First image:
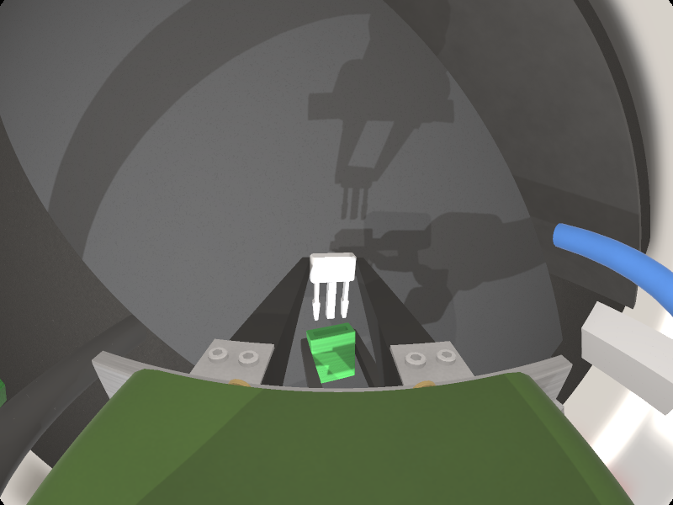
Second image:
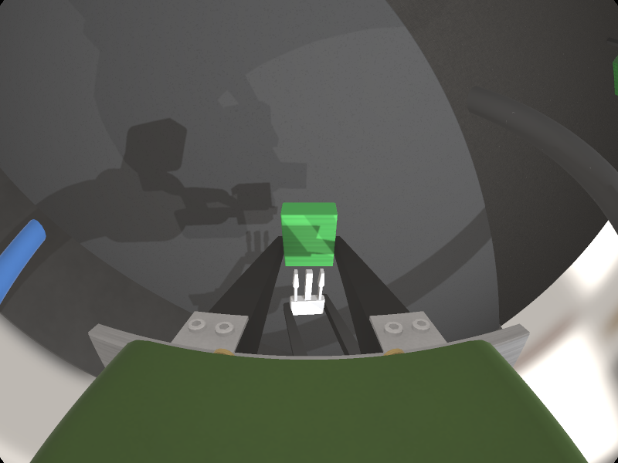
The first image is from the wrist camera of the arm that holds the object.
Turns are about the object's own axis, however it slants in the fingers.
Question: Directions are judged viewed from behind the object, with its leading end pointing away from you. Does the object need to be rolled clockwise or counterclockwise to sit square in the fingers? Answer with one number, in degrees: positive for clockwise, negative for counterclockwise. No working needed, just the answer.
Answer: 13
